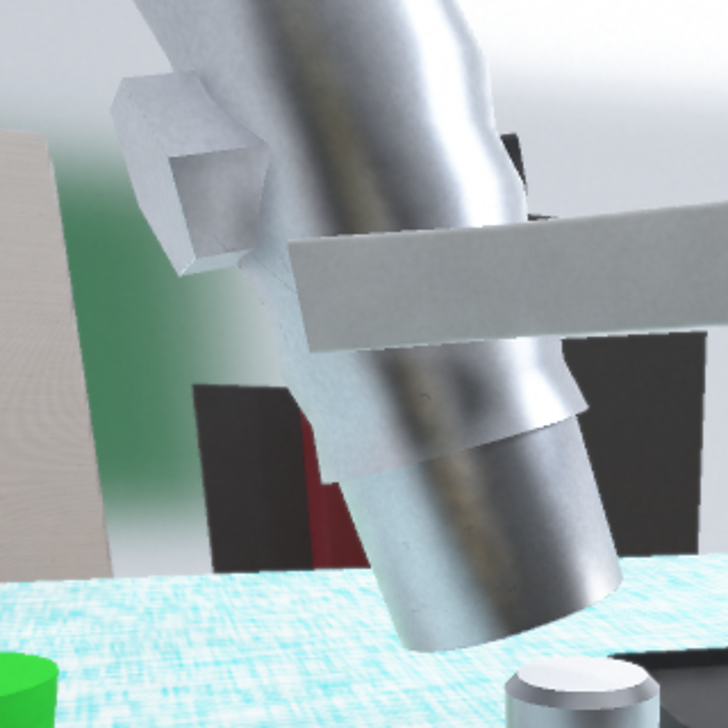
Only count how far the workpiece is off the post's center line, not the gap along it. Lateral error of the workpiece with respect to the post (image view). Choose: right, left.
Left
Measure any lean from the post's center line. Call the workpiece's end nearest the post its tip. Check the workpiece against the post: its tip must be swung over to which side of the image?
Left
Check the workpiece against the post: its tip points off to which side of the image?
Right
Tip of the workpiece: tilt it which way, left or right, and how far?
17° to the left
